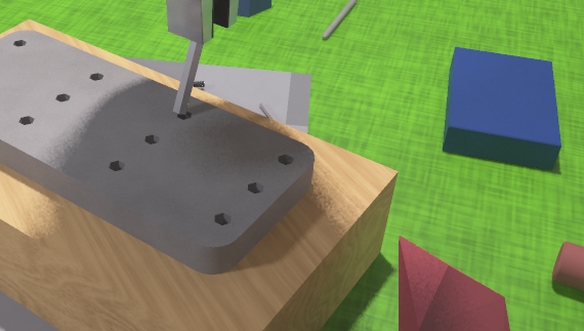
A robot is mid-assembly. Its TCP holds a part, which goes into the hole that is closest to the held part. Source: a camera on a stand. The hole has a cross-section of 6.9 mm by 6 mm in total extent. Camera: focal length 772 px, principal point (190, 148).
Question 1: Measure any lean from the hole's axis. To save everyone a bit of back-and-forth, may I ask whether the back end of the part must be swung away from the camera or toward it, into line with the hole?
Toward
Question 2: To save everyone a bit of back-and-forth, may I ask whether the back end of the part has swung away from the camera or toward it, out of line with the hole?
Away
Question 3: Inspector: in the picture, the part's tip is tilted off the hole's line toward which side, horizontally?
Left
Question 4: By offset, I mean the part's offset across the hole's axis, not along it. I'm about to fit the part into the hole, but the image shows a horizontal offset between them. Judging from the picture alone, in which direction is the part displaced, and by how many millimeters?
Left, 2.1 mm.
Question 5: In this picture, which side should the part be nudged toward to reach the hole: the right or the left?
It should be nudged toward the right.
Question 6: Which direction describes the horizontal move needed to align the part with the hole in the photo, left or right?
Right
